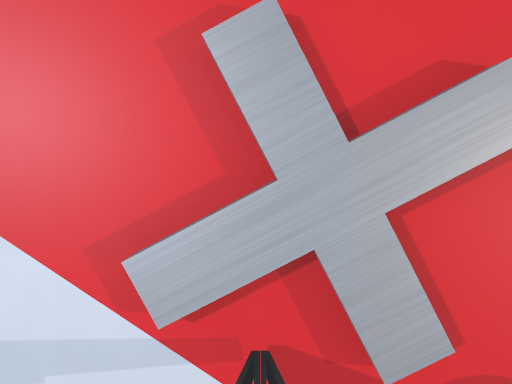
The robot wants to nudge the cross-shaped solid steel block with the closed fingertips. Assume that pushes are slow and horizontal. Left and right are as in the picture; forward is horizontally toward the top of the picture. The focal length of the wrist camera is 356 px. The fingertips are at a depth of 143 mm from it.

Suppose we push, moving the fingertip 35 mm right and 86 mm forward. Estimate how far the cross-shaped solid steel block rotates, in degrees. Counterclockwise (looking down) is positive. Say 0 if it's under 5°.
0
